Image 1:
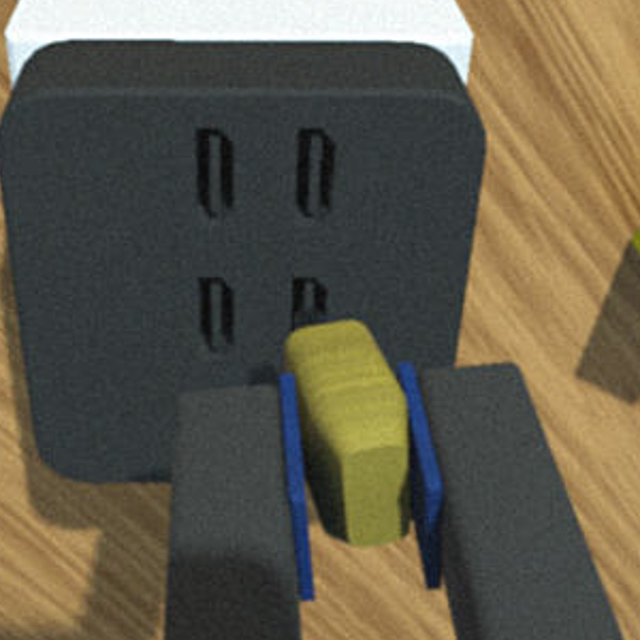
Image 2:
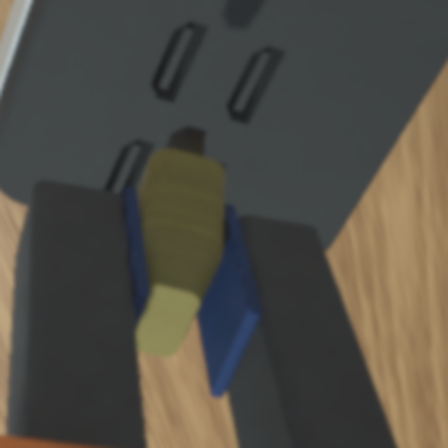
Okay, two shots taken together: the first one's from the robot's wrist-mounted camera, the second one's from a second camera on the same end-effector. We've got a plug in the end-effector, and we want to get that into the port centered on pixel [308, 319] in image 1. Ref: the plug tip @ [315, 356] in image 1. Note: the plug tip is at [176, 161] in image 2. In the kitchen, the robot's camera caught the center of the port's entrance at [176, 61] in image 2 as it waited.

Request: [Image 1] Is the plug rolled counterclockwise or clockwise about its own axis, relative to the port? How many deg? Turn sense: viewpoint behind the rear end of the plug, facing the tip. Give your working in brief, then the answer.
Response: Across its tip, its midline runs from [298, 359] to [332, 353]
Matched to the port, that would run from [298, 357] to [332, 354]
So it's rolled about 6° counterclockwise
Answer: counterclockwise, 6 degrees
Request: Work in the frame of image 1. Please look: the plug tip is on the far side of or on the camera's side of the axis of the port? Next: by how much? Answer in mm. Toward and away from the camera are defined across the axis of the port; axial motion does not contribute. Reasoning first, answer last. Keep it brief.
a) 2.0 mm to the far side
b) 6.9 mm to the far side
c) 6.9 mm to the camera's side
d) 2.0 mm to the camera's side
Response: Image 1: tip at [315, 356], port at [308, 319]
Image 2: tip at [176, 161], port at [176, 61]
Let g be the gap along the axis, d the offset away from image 1's camera, and s the offset to the right in image 1
s ≈ 0.3 mm
In image 1 it looks 4.8 mm out along the axis: 0.57 g + 0.82 d = 4.8
In image 2 it looks 14.2 mm out along the axis: 0.48 g - 0.79 d - 0.39 s = 14.2
Solving: g = 18.4 mm, d = -6.9 mm
Answer: c
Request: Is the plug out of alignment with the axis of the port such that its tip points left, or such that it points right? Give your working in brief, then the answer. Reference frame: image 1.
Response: Tip at [315, 356]
30 mm back along its center line: [374, 491]
If it were straight, that would be at [336, 524]
The difference has a component of 41.9 px right
At about 9.53 px/mm, that's 41.9 / 9.53 = 4.4 mm
Its rear end leans asin(4.4 / 30) = 8° that way, so its tip points left
Answer: left
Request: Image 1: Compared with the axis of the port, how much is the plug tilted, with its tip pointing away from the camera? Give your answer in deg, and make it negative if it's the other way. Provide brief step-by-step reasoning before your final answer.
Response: If it were straight, the plug would be seen about 37° from end-on
It's seen about 31° from end-on
Its rear end leans 37 - 31 = 6° towards the camera, so its tip points away from the camera
Answer: 6
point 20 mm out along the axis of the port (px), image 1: [318, 405]
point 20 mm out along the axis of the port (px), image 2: [192, 128]
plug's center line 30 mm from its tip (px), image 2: [161, 315]
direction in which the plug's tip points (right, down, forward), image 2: [0.13, -0.62, 0.77]
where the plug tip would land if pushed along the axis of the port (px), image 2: [164, 98]
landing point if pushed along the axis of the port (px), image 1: [305, 279]
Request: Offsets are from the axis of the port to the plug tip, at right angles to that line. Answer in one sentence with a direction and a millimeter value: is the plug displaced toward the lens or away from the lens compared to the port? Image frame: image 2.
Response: It is displaced 6.1 mm away from the lens.
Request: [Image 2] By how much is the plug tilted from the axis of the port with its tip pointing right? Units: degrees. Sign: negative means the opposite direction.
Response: 11
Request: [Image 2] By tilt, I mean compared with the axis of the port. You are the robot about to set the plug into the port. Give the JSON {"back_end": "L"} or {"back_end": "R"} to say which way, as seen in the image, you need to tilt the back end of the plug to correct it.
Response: {"back_end": "R"}
